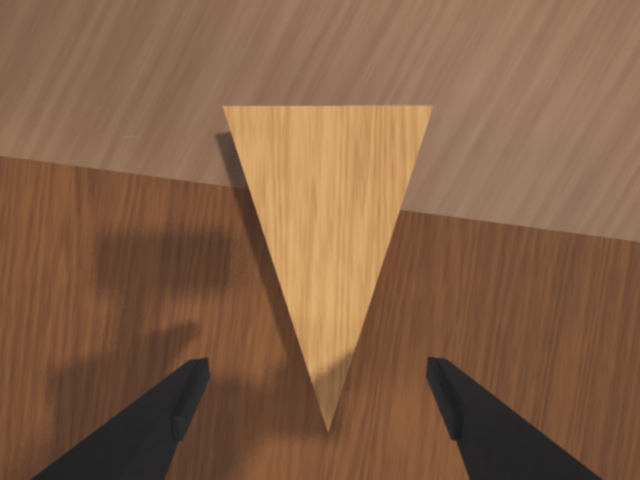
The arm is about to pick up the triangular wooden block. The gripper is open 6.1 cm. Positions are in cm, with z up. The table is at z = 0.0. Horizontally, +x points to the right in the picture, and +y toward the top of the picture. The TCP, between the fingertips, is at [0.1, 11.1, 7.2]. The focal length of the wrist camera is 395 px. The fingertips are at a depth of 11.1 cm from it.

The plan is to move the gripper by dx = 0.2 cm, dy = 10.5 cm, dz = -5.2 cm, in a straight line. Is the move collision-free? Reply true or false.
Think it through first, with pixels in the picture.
Path of the gripper's tip: [317, 366] to [325, 65]
Height above the table: 7.2 cm to 2.0 cm
After 8.1 cm, a finger hits the triangular wooden block at [239, 145].
Answer: false

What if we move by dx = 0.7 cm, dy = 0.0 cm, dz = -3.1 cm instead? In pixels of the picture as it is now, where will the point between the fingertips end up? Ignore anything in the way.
[338, 336]

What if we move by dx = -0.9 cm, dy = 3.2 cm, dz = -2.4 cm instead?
[291, 247]
